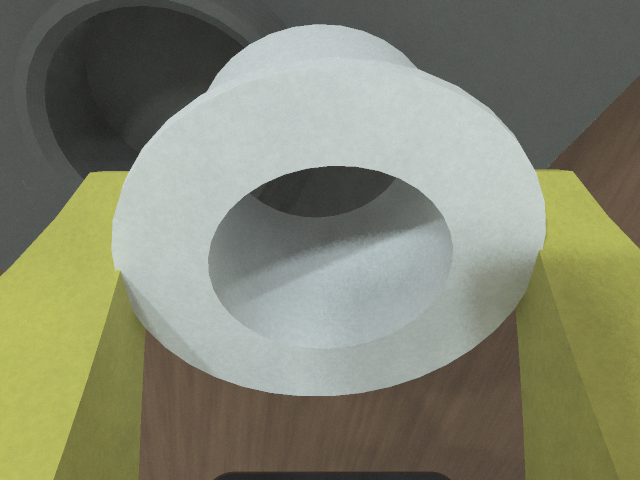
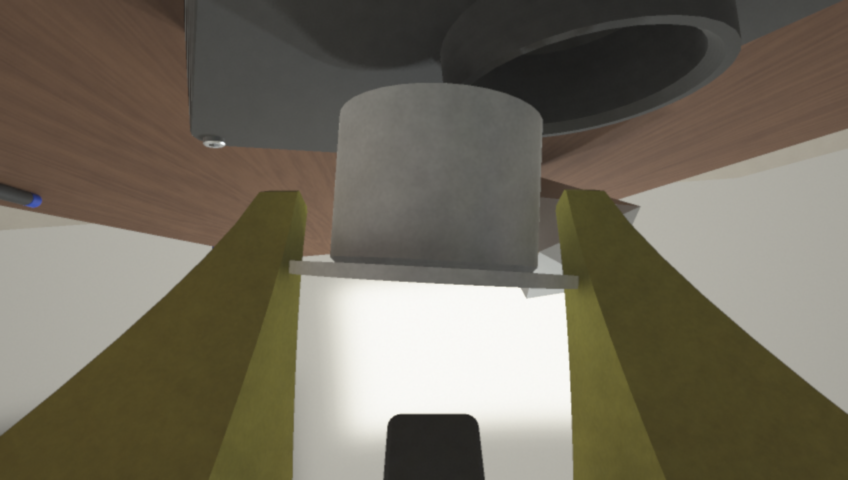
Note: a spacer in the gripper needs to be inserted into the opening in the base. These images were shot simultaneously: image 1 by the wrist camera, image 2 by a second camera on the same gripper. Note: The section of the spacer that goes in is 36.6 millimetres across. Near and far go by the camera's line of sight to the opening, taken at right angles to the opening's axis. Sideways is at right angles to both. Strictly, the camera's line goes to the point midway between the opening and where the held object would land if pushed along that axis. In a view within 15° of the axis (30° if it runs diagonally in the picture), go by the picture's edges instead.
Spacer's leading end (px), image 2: x=440, y=126
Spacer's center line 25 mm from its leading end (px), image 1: x=329, y=250
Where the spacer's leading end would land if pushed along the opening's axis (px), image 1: x=320, y=134
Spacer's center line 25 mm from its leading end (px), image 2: x=433, y=261
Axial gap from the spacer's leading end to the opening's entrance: 0.0028 m
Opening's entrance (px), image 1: x=164, y=137
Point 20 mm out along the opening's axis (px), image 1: x=121, y=211
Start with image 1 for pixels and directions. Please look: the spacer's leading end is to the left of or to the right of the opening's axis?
Right
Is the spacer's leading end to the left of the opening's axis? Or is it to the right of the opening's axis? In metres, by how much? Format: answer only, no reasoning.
Right, 0.0226 m
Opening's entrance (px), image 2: x=577, y=95
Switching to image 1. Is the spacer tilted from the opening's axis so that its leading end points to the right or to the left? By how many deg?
Left, 8°
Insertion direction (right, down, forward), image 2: [-0.09, -0.99, 0.07]
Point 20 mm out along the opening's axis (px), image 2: x=590, y=204
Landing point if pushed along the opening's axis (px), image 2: x=438, y=112
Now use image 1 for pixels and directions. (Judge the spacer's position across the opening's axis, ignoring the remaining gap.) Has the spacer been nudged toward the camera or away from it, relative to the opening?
Toward it
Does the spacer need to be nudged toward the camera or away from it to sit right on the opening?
Away from it
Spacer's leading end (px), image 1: x=318, y=143
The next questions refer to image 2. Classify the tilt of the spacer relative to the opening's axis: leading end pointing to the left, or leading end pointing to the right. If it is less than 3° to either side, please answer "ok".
Right
